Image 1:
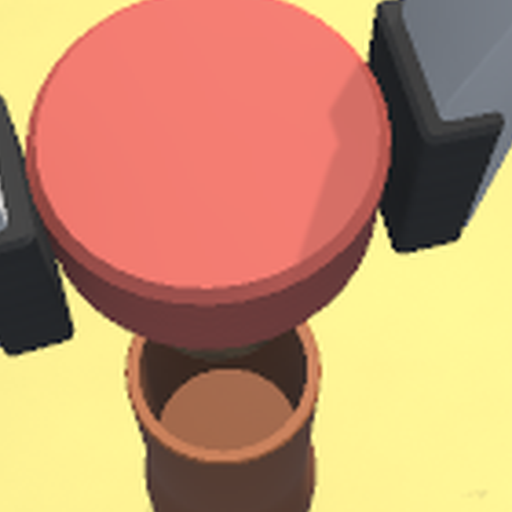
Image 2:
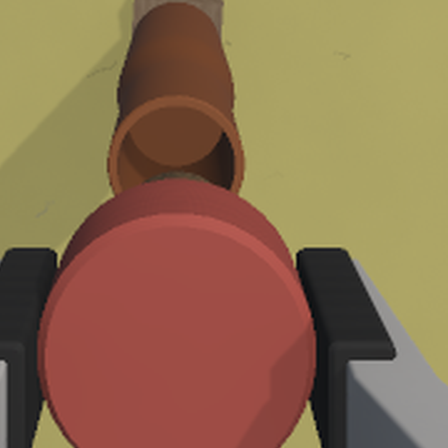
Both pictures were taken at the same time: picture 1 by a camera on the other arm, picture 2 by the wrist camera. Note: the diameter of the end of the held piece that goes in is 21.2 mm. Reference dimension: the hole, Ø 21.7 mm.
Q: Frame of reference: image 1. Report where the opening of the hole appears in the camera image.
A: [223, 368]

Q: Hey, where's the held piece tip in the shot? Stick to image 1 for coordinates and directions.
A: [217, 286]

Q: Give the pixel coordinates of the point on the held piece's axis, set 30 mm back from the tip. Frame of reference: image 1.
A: [208, 156]

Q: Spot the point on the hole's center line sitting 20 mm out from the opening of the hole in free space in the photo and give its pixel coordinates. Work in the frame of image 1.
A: [219, 314]

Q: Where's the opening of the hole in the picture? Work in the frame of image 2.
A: [176, 165]

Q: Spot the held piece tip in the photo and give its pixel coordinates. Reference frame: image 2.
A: [176, 227]

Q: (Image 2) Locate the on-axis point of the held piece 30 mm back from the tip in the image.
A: [176, 335]

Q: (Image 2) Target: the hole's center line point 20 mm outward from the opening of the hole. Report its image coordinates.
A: [176, 206]

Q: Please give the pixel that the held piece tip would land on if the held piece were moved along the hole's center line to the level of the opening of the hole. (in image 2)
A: [176, 165]

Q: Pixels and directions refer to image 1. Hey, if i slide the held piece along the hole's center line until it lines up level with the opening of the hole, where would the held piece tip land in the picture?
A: [223, 368]
